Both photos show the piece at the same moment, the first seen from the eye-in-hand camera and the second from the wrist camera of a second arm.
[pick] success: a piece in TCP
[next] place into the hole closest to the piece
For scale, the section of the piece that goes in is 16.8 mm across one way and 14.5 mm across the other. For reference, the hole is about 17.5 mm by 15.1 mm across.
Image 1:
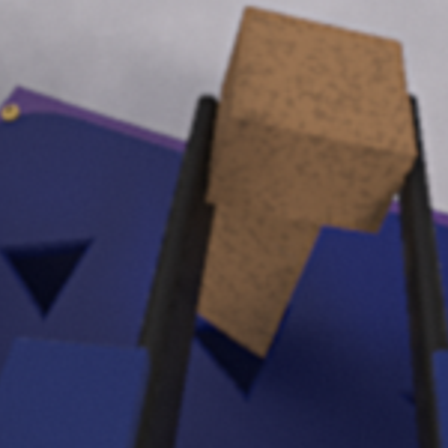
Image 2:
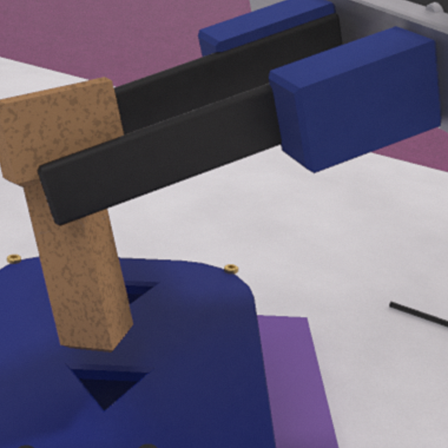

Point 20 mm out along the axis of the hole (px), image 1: (223, 289)
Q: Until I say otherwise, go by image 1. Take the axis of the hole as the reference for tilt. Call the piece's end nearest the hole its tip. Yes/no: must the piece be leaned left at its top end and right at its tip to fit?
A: yes
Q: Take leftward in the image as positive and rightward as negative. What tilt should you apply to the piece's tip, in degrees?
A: -20.2°
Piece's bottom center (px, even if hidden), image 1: (235, 313)
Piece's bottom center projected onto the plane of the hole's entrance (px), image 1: (241, 337)
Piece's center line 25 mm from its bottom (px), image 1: (270, 220)
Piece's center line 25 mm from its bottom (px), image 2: (77, 231)
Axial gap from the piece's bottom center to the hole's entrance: 9.3 mm
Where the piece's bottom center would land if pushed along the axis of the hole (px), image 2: (102, 380)
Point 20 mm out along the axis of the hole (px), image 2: (109, 300)
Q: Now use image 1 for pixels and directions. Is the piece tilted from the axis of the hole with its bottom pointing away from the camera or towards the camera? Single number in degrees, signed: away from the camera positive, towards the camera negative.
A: -3.0
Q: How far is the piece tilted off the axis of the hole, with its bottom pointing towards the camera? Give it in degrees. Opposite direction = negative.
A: 3.0
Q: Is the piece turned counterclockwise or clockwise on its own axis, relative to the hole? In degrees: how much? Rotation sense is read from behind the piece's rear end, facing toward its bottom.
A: 19.6° counterclockwise
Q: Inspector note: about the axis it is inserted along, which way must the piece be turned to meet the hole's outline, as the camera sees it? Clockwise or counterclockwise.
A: clockwise
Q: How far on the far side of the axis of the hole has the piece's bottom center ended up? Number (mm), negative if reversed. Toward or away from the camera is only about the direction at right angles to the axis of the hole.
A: 0.9
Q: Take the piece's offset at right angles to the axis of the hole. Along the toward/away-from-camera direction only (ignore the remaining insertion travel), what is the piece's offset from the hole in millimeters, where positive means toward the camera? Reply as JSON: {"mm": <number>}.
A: {"mm": -0.9}
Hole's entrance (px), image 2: (108, 380)
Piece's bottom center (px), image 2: (103, 344)
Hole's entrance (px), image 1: (239, 343)
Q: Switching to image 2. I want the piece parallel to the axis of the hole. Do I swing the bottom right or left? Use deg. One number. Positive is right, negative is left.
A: -13.2
